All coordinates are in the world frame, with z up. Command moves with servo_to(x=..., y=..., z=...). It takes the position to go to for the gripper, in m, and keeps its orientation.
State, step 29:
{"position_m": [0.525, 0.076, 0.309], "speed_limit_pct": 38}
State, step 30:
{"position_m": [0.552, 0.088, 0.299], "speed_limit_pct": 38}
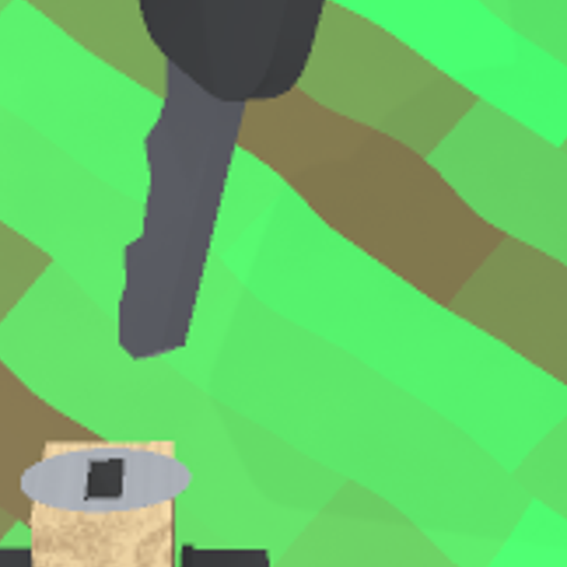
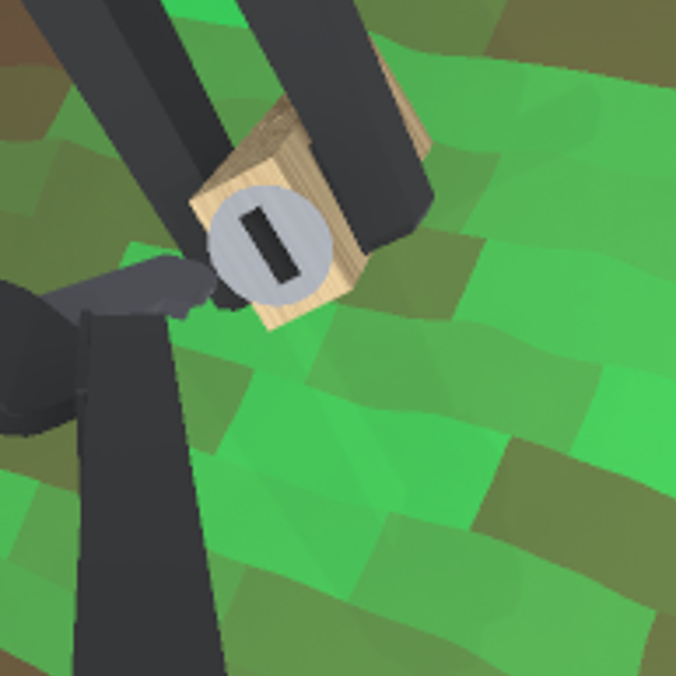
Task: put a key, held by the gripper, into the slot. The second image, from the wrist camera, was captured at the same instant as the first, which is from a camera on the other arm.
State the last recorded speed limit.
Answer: 38%
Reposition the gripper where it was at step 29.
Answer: servo_to(x=0.525, y=0.076, z=0.309)
